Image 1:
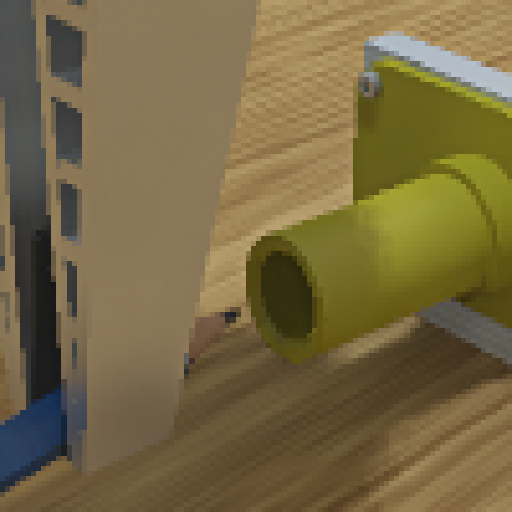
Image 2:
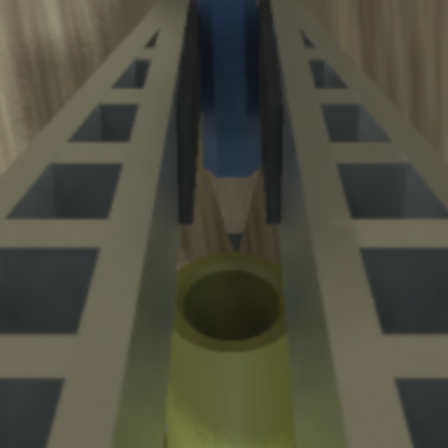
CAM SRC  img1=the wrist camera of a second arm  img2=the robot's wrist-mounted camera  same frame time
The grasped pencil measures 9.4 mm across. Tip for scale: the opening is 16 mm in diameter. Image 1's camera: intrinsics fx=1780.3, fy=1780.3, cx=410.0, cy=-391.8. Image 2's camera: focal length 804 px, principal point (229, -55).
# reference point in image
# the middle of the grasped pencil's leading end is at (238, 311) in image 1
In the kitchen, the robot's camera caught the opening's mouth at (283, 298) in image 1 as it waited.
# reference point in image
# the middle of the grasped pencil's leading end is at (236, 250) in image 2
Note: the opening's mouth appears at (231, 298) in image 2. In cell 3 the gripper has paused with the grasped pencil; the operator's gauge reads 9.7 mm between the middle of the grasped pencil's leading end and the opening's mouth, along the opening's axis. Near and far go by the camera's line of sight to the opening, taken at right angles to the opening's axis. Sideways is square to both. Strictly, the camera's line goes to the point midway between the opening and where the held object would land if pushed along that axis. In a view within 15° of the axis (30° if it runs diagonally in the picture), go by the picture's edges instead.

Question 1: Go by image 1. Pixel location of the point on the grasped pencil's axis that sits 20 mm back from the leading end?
(147, 367)

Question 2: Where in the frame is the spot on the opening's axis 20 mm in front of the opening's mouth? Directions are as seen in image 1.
(193, 333)

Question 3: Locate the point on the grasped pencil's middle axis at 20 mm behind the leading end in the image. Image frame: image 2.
(232, 130)

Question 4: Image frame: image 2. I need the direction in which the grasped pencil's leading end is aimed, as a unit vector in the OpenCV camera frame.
[0.03, 0.99, 0.14]

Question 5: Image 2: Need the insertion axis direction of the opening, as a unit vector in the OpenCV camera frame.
[0.00, 0.95, 0.30]

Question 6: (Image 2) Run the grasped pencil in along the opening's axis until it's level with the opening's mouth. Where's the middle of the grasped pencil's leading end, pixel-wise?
(236, 300)

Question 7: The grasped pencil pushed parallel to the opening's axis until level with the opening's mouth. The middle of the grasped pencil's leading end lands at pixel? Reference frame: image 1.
(281, 294)

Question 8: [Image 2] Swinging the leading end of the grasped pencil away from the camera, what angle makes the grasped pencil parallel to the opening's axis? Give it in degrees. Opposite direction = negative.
9

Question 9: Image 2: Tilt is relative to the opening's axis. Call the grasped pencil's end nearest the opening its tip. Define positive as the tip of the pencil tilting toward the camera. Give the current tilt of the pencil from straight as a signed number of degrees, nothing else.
9

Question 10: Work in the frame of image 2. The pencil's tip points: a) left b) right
b

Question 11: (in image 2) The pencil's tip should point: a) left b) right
a
